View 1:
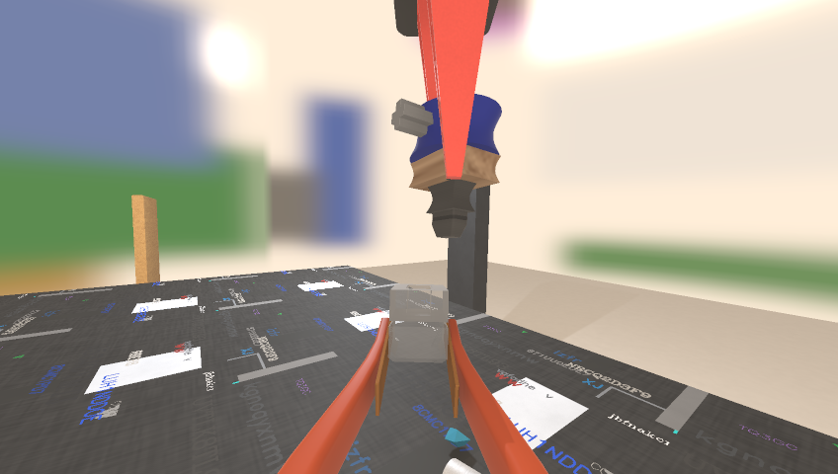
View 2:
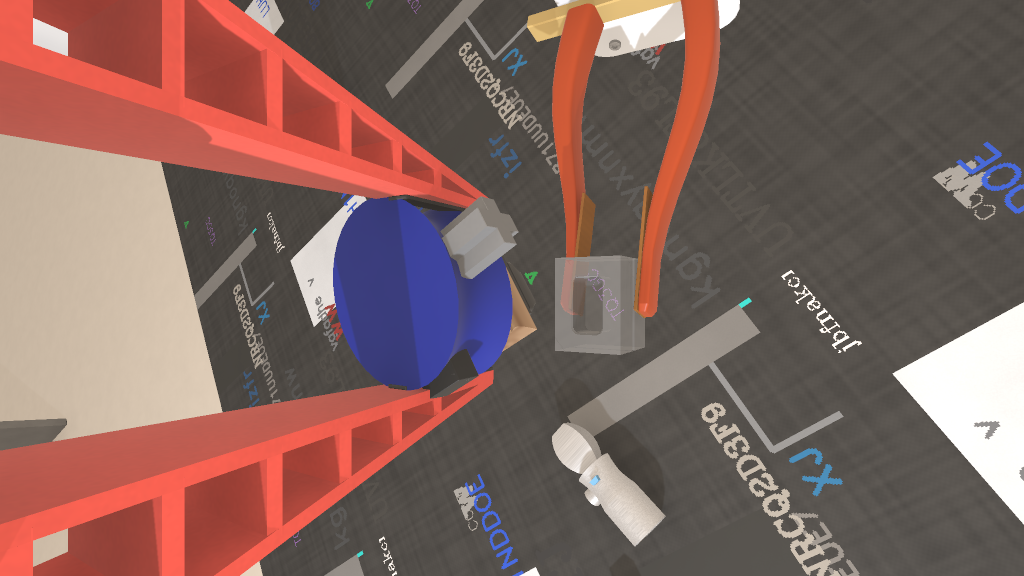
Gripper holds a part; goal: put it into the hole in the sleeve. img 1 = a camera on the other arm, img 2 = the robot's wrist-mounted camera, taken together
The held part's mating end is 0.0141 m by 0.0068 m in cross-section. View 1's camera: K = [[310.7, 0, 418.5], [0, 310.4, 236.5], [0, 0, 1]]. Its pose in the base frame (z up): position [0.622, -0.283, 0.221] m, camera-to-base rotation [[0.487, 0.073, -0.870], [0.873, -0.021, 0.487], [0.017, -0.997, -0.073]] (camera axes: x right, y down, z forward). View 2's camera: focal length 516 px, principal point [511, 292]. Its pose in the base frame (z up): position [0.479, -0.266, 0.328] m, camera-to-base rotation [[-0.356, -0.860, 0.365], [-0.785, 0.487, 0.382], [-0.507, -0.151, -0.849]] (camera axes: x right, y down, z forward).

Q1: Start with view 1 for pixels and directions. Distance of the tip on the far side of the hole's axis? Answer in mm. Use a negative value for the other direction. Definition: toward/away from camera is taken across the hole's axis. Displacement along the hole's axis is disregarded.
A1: -3.2
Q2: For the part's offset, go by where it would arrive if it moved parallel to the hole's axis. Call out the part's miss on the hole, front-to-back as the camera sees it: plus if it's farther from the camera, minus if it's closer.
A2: -3.2 mm
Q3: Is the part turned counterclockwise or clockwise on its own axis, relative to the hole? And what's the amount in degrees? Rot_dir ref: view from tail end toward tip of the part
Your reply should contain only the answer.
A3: 31 degrees counterclockwise
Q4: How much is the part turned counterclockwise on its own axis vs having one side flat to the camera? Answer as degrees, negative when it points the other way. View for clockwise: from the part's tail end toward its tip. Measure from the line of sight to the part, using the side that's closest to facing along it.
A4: +36
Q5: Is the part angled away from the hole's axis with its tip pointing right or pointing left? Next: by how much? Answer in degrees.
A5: 2 degrees left
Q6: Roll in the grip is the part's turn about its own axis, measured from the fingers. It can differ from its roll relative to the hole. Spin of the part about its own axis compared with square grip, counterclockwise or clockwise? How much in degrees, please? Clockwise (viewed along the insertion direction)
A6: 31 degrees counterclockwise
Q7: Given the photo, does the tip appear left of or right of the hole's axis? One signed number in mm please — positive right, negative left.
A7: +10.3
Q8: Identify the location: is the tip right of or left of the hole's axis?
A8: right
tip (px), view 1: [448, 237]
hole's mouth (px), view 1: [419, 286]
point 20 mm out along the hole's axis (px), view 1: [420, 234]
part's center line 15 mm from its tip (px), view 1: [450, 197]
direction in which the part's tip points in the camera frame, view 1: [-0.07, 0.99, -0.08]
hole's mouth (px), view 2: [586, 304]
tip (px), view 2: [521, 291]
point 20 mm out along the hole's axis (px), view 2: [554, 306]
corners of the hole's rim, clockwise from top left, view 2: [572, 276], [601, 275], [601, 334], [572, 332]
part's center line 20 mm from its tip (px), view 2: [474, 291]
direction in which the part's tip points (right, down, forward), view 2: [0.55, 0.00, 0.83]
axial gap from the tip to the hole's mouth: 18.8 mm
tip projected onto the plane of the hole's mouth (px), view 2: [554, 291]
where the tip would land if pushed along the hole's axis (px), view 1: [447, 288]
